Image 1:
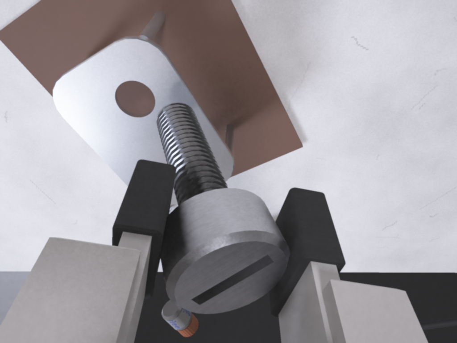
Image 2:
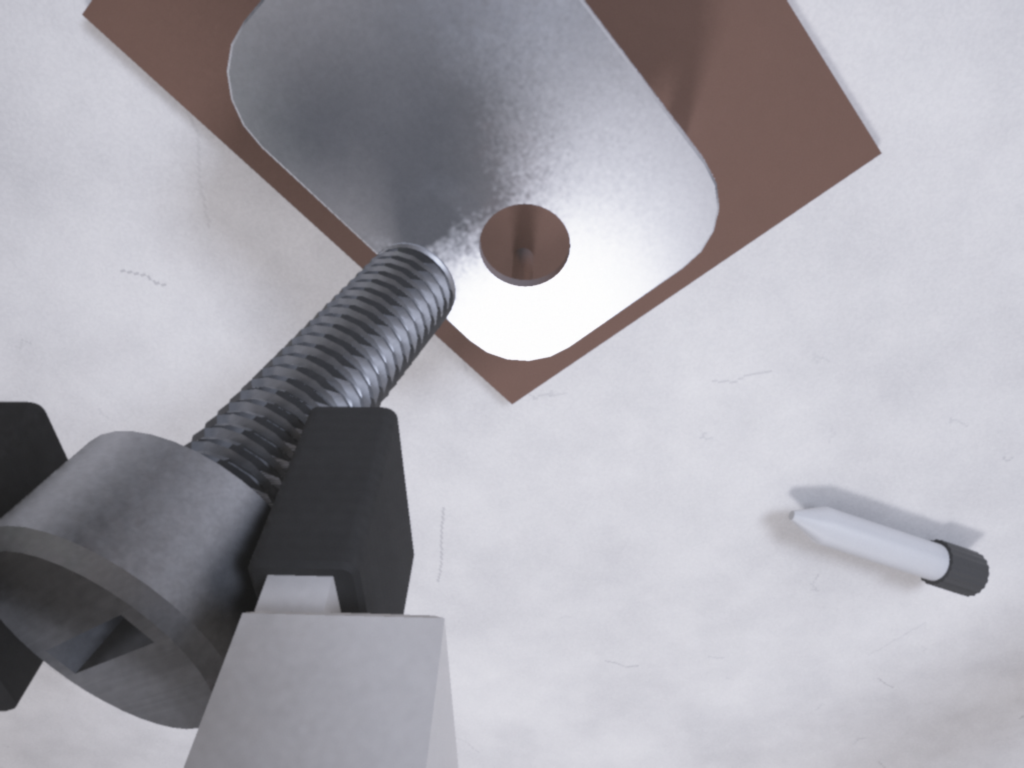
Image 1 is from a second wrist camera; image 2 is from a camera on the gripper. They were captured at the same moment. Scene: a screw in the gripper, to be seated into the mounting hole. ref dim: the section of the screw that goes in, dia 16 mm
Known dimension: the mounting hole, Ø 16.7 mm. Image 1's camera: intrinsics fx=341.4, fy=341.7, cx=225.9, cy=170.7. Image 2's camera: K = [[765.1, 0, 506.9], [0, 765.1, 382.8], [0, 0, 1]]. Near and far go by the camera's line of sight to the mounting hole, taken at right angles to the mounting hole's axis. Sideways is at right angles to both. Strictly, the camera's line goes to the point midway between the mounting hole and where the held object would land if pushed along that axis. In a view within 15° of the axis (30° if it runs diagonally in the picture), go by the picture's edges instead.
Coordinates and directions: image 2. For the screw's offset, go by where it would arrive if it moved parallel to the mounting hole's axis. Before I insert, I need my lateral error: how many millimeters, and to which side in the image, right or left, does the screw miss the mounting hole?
18 mm, left
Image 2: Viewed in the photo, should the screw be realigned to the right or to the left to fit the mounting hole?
Right
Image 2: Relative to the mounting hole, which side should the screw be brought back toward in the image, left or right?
Right
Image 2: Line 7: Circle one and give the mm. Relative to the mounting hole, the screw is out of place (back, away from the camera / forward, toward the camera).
Back, away from the camera, 4 mm
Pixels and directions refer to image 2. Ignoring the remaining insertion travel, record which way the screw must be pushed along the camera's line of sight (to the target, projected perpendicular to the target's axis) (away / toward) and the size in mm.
Toward, 4 mm
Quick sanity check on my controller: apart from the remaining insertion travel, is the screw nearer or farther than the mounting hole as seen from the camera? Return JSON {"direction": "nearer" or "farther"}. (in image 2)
{"direction": "farther"}
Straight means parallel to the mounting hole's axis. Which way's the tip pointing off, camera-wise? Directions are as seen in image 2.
Toward the camera.
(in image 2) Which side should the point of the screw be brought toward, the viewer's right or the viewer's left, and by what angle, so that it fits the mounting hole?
The viewer's left, 17°
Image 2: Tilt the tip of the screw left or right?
Left
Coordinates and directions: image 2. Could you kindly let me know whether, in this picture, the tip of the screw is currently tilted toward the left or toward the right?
The tip is tilted toward the right.
